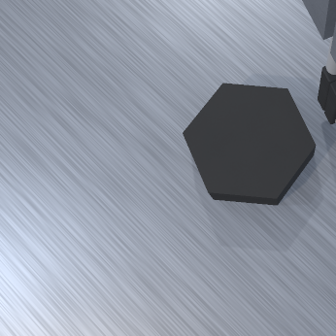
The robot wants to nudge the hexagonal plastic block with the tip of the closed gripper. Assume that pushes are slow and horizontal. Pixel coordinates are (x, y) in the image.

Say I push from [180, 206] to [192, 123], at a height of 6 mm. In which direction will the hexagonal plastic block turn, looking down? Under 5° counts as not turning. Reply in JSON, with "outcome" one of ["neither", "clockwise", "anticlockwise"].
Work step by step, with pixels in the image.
In the image, it goes mostly up.
The center of mass is at [250, 144].
The push's line passes left of the center of mass.
Pushing up, left of the center of mass, turns it clockwise.
Answer: {"outcome": "clockwise"}
